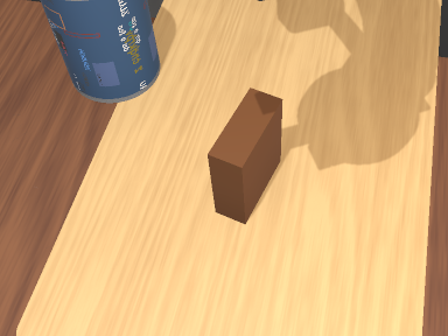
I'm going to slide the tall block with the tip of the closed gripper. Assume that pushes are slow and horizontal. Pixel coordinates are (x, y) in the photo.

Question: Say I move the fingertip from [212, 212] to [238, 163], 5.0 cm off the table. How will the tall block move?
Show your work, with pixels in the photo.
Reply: In the photo, it goes mostly up.
The center of mass is at [247, 157]. Projected to the push's height, it's at [247, 146].
The push's line passes through the center of mass.
Pushing up, through the center of mass, slides it with almost no turn.
Answer: It slides along with almost no turn.
